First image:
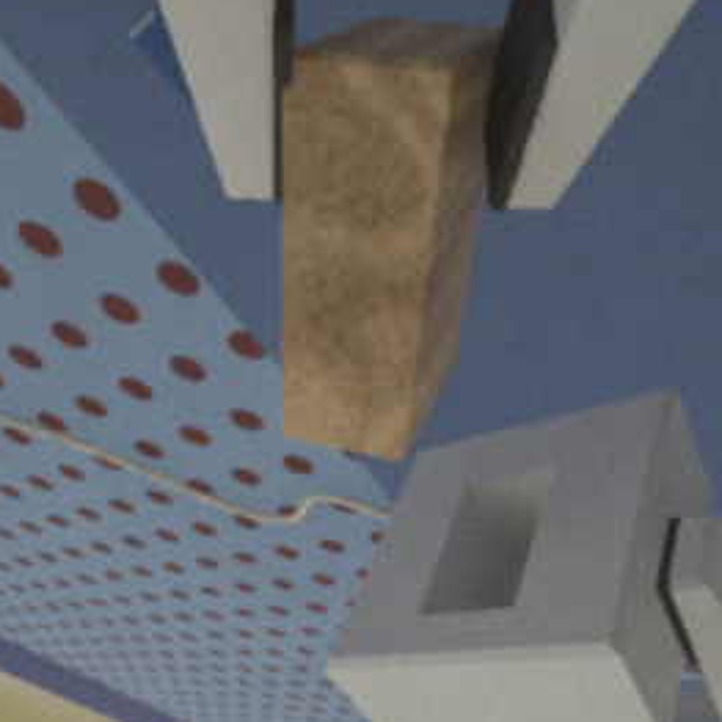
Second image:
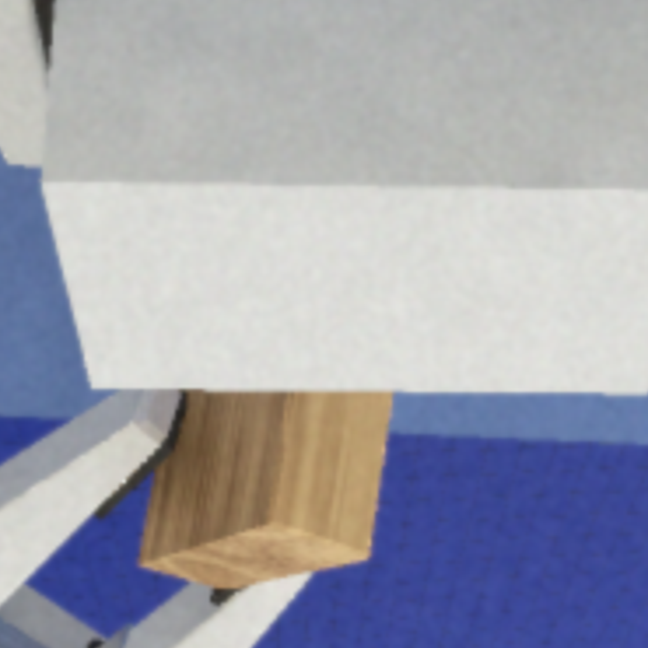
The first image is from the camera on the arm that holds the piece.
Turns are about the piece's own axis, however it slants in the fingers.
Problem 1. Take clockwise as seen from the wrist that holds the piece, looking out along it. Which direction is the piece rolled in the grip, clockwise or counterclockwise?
clockwise
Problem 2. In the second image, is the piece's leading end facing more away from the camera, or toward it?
toward
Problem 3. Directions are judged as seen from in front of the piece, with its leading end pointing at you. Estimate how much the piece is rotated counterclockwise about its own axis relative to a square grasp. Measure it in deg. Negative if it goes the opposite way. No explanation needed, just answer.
+20.0
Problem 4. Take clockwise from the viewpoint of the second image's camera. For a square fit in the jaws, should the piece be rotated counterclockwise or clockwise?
clockwise
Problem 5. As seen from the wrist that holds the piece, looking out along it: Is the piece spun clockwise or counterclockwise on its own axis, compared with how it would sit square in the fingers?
clockwise
